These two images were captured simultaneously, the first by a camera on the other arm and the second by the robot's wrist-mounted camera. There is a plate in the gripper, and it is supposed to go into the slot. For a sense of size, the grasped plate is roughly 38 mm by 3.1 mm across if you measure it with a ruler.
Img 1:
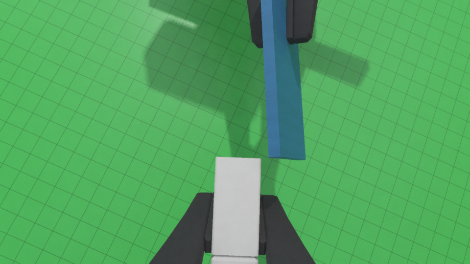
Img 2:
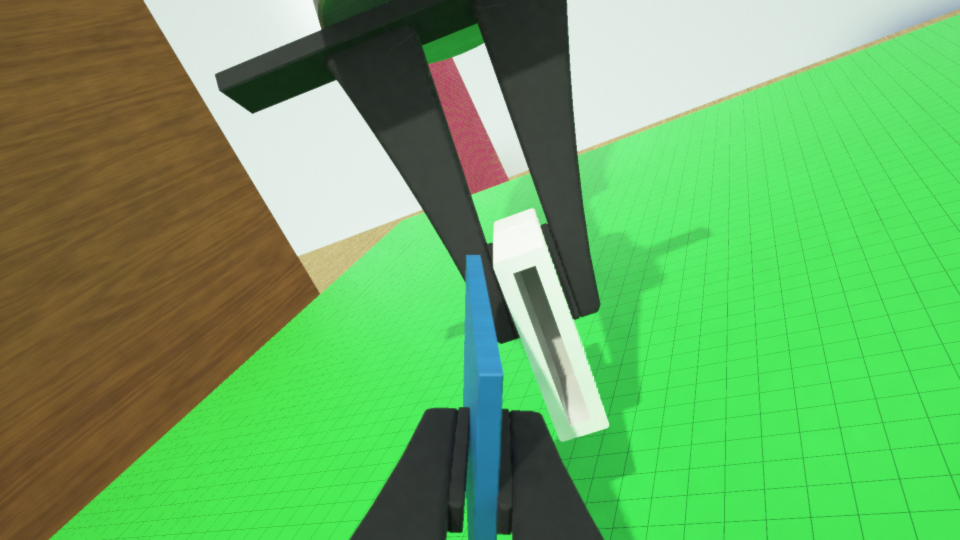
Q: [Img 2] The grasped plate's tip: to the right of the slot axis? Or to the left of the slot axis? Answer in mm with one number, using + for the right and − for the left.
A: -18.4
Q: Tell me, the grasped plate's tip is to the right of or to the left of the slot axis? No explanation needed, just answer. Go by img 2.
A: Left
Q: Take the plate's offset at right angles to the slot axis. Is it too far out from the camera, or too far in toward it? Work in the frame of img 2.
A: Too far in toward the camera, 4.6 mm.
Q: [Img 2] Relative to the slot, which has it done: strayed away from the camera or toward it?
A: toward
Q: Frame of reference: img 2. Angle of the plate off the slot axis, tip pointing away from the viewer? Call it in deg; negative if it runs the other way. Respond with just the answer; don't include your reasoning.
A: 1
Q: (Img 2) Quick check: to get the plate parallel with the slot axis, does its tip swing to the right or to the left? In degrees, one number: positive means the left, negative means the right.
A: -4
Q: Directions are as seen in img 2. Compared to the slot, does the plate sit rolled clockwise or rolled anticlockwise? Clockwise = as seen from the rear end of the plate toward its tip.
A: Clockwise
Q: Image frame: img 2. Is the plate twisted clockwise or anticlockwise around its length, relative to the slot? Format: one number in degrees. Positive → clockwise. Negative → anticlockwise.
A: 22
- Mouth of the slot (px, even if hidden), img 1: [238, 160]
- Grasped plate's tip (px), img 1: [290, 159]
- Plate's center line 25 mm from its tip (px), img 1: [285, 82]
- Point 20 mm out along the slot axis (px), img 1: [240, 104]
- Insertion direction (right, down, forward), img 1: [-0.04, 0.99, -0.13]
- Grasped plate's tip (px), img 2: [471, 336]
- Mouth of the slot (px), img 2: [553, 348]
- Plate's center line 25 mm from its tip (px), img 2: [475, 385]
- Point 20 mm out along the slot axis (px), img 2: [562, 390]
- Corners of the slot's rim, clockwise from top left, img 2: [512, 273], [535, 265], [591, 419], [569, 425]
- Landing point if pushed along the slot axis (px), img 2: [471, 335]
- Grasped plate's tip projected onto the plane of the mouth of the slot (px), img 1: [290, 161]
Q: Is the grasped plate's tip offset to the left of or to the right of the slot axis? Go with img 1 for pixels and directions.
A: Right
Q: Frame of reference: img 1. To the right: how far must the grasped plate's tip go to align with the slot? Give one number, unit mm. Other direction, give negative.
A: -17.1
